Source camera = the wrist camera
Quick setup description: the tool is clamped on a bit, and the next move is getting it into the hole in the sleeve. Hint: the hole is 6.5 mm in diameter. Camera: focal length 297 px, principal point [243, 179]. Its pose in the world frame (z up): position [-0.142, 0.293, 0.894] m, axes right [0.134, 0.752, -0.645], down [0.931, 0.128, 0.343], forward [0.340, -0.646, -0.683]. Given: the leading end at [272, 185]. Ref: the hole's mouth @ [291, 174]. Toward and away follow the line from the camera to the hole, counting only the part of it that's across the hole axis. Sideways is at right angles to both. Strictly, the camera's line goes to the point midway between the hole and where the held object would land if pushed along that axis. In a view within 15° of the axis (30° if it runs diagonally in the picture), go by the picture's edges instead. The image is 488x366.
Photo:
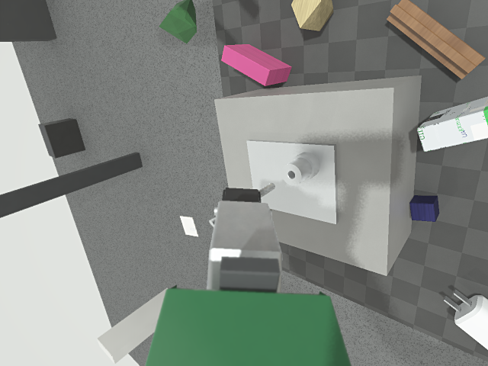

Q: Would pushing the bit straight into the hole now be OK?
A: Yes. It's lined up and straight, so guide it straight in.
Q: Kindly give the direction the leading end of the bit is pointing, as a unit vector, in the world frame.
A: [0.00, 0.00, -1.00]
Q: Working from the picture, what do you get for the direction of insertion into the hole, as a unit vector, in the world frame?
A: [0.00, 0.00, -1.00]
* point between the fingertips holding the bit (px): [240, 203]
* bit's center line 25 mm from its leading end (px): [251, 199]
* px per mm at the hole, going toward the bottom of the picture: 1.3
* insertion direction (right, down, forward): [0.64, -0.34, 0.68]
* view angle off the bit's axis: 43°
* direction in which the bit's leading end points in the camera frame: [0.64, -0.34, 0.68]
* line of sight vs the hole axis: 39°
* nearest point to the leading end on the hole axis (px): [273, 186]
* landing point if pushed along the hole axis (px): [290, 174]
